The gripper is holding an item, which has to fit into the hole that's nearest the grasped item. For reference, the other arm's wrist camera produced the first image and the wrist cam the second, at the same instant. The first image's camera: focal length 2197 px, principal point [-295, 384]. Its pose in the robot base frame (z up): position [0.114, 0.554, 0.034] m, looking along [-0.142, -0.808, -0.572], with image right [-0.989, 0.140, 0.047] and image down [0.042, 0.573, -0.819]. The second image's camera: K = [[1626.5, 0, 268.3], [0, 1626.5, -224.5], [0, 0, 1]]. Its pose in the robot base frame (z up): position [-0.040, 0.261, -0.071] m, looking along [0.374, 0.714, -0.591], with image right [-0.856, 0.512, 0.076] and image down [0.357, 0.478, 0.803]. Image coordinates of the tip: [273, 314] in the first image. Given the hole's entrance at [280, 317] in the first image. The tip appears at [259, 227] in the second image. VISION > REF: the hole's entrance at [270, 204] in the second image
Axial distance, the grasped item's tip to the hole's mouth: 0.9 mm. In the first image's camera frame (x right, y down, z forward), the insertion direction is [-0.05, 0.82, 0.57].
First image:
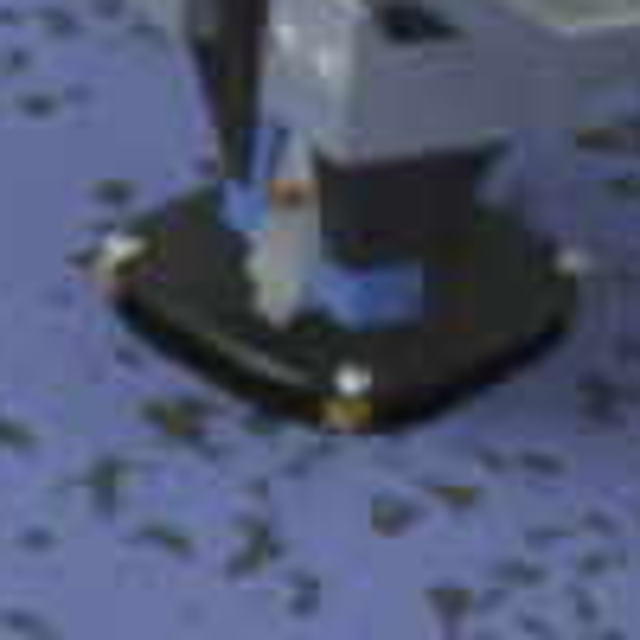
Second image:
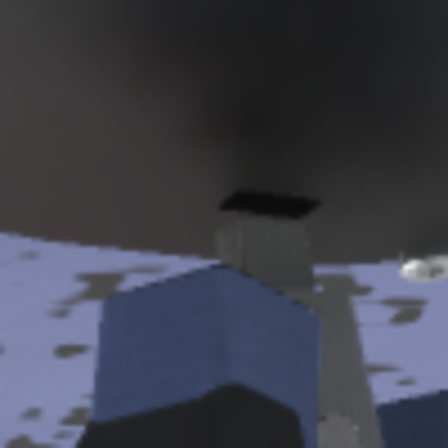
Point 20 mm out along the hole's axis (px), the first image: [313, 173]
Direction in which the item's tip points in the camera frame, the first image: [-0.12, 0.75, 0.65]
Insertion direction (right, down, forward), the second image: [-0.08, -0.80, 0.59]
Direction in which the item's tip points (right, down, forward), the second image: [-0.18, -0.83, 0.53]
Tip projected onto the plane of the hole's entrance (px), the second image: [258, 212]
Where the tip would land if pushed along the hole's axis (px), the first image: [272, 321]
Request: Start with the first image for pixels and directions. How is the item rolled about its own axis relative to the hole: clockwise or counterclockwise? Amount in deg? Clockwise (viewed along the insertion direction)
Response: Can't tell exactly from this view: probably between 23° clockwise and 9° counterclockwise. I'd look again from closer, or from another side.
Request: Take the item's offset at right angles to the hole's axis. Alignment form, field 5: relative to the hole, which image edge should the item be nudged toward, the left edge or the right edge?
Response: Right edge
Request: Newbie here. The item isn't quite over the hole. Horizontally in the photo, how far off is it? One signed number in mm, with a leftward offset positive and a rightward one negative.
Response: +0.8 mm
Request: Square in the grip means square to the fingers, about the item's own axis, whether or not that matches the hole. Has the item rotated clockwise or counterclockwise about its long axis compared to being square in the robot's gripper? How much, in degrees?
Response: Hard to tell from this view: somewhere between 2° counterclockwise and 34° counterclockwise. A closer look or another angle would help.
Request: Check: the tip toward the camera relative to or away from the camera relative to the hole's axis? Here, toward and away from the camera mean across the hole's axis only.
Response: Toward
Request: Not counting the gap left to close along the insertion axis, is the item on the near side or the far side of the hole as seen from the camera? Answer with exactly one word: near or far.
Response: near
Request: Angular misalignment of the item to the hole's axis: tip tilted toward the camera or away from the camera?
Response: Away
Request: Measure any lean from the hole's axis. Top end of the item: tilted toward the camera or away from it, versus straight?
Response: Toward
